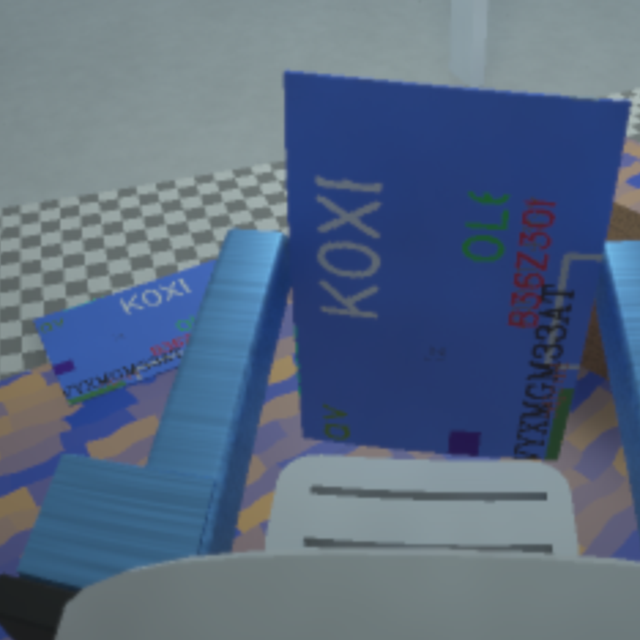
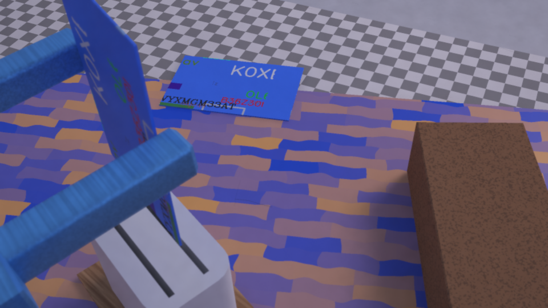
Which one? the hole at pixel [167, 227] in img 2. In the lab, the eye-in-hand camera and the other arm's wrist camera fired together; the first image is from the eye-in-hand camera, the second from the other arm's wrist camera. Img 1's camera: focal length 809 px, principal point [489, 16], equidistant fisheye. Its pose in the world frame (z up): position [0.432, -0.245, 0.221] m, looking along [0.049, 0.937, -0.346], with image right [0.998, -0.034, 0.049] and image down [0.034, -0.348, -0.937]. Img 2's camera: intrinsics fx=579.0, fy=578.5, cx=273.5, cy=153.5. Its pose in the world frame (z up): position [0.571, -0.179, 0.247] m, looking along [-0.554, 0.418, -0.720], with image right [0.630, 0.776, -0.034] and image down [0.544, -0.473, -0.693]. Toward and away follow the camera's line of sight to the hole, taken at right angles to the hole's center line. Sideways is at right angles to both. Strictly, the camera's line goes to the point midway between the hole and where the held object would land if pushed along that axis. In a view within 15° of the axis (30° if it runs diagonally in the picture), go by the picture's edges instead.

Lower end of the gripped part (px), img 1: [429, 451]
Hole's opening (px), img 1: [428, 496]
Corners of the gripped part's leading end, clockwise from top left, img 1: [309, 436], [551, 457], [551, 461], [308, 439]
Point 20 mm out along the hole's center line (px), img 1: [428, 445]
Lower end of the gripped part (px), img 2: [144, 196]
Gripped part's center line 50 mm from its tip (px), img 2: [116, 96]
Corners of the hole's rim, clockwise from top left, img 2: [131, 189], [136, 186], [209, 270], [203, 274]
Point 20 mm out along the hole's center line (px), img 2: [159, 196]
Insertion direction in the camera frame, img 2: [0.03, 0.69, 0.72]
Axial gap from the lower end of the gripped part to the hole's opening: 24.5 mm
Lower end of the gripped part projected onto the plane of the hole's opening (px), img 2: [156, 235]
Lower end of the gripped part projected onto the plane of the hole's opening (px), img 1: [429, 514]
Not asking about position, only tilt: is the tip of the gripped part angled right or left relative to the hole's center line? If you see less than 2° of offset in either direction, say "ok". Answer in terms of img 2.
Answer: ok
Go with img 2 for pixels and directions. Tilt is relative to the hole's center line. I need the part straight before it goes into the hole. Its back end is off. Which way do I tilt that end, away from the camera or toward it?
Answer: Away from the camera.
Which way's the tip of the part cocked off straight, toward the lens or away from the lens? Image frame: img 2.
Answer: Away
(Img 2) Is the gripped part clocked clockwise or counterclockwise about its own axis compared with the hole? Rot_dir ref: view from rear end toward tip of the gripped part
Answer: Clockwise
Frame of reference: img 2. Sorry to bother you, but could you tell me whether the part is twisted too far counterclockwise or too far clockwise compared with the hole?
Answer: Clockwise
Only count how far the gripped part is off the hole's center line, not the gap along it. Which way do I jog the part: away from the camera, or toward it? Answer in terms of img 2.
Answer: away
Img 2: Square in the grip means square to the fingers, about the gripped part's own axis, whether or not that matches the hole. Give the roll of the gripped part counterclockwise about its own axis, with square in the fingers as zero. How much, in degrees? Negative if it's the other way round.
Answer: -3
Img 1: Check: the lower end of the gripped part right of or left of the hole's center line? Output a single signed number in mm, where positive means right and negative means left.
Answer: 0.3
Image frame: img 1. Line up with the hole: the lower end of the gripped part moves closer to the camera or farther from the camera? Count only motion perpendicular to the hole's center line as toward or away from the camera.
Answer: Farther
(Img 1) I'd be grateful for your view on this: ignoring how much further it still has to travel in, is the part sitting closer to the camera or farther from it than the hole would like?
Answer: closer
